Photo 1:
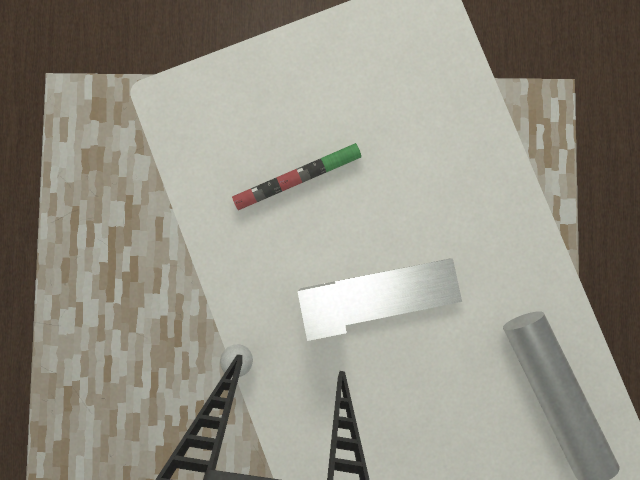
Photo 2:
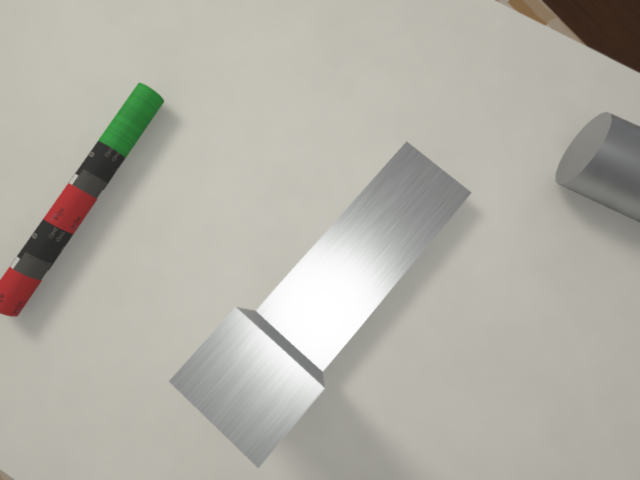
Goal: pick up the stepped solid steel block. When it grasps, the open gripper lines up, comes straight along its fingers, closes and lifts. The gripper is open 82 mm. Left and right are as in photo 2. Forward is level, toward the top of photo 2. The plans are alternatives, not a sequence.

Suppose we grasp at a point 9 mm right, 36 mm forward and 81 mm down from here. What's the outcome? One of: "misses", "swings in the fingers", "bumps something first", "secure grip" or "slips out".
slips out

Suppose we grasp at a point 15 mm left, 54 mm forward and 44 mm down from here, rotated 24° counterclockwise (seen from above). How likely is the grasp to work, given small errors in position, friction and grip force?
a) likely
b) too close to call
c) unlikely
a

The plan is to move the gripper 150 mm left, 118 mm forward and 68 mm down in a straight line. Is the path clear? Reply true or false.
false
